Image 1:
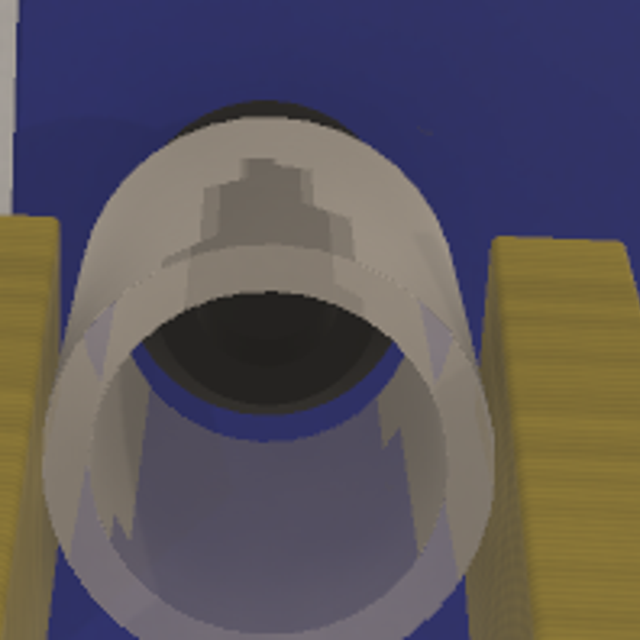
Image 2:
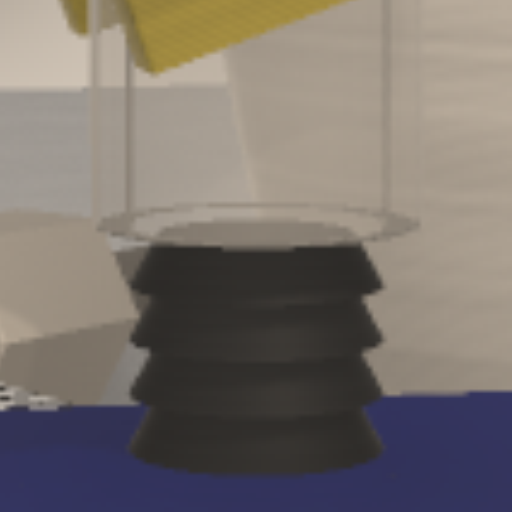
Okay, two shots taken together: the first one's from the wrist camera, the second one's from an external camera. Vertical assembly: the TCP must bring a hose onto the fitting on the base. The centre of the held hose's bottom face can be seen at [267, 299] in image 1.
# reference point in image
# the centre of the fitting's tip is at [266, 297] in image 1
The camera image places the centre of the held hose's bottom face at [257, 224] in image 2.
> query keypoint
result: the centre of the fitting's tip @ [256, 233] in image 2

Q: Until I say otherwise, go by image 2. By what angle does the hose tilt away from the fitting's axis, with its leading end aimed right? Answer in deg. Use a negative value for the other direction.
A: 0
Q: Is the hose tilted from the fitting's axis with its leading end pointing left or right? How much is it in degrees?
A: 0°
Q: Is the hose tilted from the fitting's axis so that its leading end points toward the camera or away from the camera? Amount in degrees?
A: 0°
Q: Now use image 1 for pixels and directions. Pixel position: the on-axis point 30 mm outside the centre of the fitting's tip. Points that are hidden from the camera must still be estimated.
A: [268, 493]
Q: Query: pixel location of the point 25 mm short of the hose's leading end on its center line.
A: [267, 460]
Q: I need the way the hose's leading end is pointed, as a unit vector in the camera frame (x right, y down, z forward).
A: [0.04, -0.14, 0.99]
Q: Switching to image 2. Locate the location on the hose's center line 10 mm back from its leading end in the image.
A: [257, 70]
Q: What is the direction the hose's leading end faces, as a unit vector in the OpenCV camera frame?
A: [0.00, 1.00, 0.05]
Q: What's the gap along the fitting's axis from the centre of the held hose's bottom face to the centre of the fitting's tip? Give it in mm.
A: 0.6 mm
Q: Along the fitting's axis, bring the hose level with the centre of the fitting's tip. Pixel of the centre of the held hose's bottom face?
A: [257, 233]
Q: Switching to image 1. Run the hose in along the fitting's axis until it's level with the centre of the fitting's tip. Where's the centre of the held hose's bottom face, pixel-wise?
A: [267, 296]
